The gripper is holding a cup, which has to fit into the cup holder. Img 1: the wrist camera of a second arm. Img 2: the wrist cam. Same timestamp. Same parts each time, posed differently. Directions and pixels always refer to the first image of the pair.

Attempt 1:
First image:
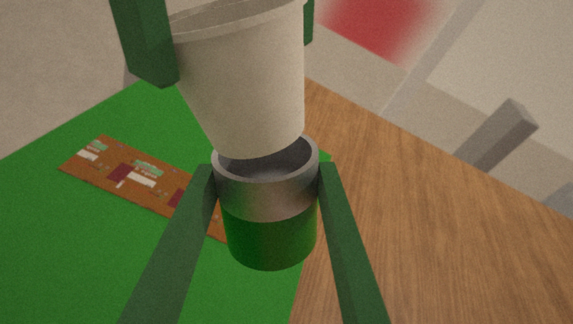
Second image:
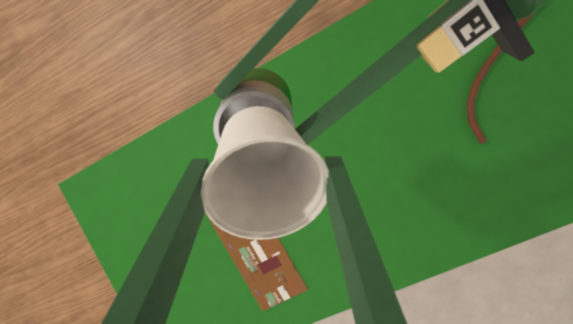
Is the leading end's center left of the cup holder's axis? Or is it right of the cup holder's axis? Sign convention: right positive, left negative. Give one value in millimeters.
-1.8

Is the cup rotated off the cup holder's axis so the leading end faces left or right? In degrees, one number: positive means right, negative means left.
+9

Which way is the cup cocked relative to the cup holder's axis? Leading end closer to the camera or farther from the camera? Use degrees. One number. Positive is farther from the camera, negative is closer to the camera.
+2

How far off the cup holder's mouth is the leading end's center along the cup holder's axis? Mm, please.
9.6 mm

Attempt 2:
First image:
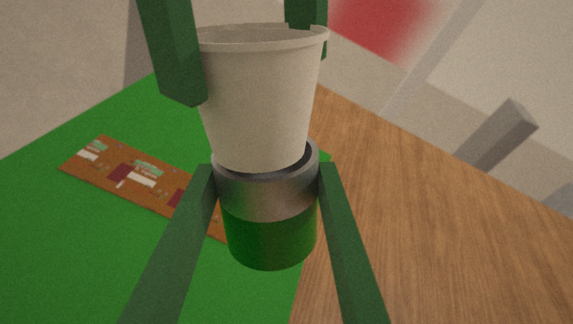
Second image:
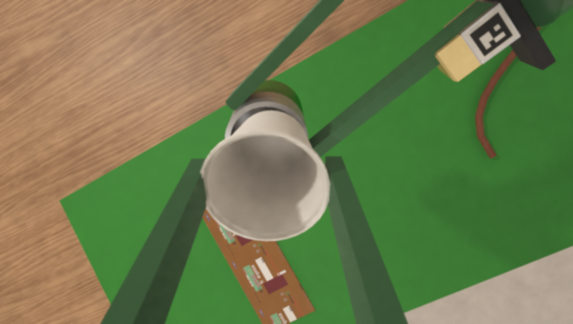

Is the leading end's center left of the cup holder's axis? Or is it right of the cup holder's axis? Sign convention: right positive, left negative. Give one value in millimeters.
-2.0

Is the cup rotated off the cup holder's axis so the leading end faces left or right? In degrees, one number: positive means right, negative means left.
-1

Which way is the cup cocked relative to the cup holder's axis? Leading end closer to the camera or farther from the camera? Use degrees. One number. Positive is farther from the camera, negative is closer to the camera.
-3

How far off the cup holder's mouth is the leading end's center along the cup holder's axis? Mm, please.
2.0 mm

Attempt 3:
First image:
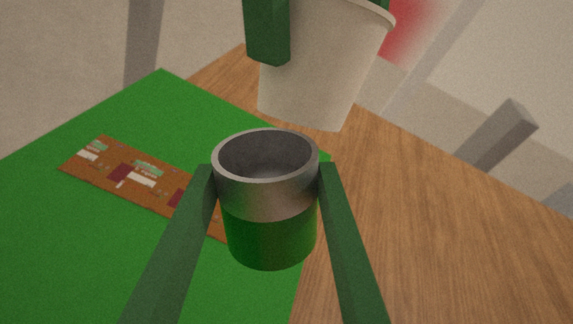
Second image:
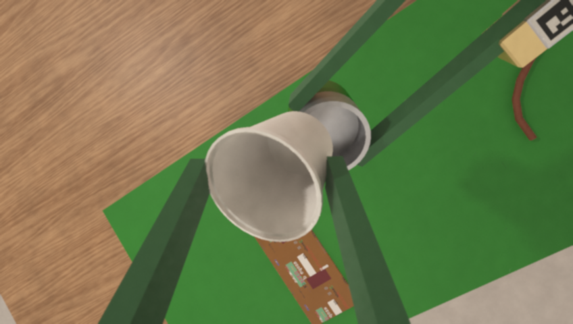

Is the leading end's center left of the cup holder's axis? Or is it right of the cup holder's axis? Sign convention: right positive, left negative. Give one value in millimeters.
+13.9

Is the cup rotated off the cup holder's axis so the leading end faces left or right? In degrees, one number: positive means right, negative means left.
-17

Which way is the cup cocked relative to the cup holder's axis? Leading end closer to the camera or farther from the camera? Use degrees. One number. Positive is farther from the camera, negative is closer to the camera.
-17

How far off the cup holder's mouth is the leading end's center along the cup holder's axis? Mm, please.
8.6 mm
